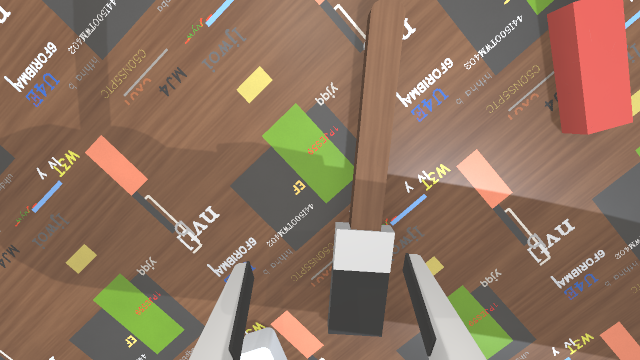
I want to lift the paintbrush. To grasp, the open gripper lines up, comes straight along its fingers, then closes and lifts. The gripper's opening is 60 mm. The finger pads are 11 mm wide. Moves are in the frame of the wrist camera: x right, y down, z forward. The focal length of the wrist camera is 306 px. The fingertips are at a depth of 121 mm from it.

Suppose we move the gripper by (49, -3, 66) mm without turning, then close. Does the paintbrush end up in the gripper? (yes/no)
no

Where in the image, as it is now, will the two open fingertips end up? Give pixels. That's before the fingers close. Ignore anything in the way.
(356, 233) and (454, 228)

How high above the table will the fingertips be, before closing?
7 mm

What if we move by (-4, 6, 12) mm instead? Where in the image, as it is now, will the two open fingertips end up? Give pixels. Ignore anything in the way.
(250, 274) and (387, 267)

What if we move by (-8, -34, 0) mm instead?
(231, 183) and (382, 174)
